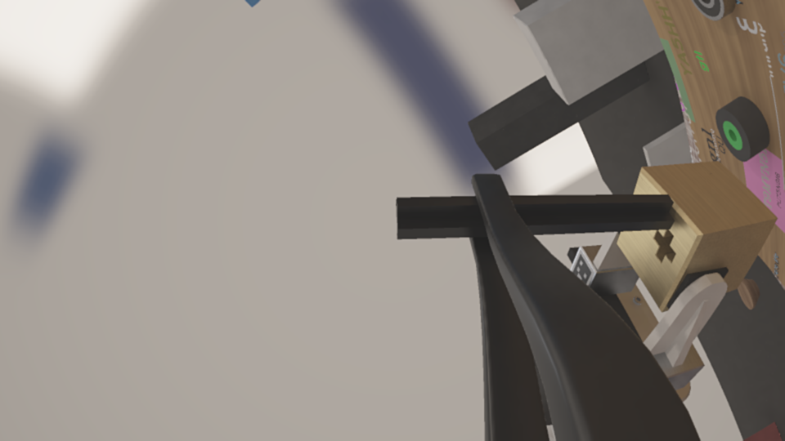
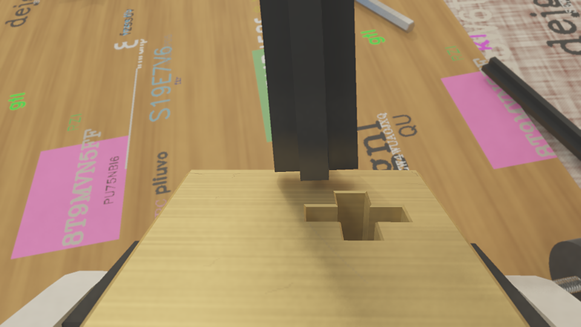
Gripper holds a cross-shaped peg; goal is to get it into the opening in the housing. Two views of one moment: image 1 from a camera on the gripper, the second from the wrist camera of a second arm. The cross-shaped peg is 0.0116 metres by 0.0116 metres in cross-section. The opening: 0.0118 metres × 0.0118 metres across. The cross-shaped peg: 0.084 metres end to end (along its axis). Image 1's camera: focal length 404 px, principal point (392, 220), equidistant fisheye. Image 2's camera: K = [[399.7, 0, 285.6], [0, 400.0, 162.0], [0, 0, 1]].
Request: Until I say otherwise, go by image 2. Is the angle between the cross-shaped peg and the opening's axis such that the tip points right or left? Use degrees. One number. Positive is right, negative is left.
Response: 4

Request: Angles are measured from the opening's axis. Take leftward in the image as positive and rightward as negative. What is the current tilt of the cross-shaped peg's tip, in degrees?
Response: -4°
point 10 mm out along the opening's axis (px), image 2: (360, 131)
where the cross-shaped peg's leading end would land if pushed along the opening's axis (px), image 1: (667, 211)
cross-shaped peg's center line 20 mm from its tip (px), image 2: (308, 18)
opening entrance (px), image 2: (355, 212)

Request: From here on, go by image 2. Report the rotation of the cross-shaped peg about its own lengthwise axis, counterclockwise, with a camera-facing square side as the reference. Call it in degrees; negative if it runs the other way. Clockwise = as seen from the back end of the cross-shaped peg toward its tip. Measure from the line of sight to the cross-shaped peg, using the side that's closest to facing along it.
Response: -3
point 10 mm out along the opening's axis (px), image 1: (641, 250)
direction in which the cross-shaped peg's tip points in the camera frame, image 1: [1.00, -0.02, 0.01]

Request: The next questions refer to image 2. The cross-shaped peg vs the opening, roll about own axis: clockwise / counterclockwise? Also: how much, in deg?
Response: clockwise, 4°
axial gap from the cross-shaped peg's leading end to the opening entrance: 1.7 mm

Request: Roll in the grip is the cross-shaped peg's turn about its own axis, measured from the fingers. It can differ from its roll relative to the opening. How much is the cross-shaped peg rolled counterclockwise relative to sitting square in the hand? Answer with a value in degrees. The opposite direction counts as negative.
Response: -4
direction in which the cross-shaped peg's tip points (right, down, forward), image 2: [0.08, 0.95, 0.29]
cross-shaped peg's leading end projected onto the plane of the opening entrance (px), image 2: (316, 177)
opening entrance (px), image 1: (664, 246)

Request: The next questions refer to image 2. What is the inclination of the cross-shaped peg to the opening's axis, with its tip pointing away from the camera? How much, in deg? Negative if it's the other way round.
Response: -3

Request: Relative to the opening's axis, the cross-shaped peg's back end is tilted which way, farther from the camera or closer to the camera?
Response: farther
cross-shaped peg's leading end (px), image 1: (664, 212)

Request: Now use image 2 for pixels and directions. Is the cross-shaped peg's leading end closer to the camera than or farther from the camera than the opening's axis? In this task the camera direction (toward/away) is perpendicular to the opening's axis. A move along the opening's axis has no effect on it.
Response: farther

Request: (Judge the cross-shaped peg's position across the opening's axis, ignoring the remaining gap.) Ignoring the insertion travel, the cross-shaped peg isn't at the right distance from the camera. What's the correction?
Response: Bring it closer to the camera.
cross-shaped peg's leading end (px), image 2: (316, 166)

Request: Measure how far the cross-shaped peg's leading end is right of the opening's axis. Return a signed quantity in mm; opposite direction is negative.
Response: -5.2
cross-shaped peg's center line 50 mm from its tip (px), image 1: (522, 215)

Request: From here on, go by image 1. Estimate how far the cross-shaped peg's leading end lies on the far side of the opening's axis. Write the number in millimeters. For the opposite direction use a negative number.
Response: -4.7

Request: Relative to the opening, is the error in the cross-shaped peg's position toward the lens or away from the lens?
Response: Toward the lens
